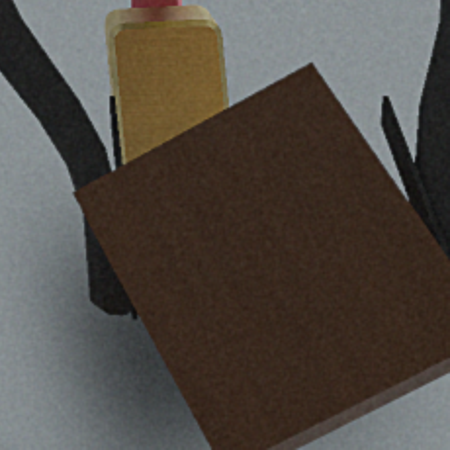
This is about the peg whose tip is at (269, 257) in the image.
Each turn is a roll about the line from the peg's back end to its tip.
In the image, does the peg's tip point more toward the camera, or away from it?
toward
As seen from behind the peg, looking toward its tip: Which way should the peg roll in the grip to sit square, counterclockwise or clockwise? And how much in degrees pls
counterclockwise, 26°
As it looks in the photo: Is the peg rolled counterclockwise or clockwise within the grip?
counterclockwise
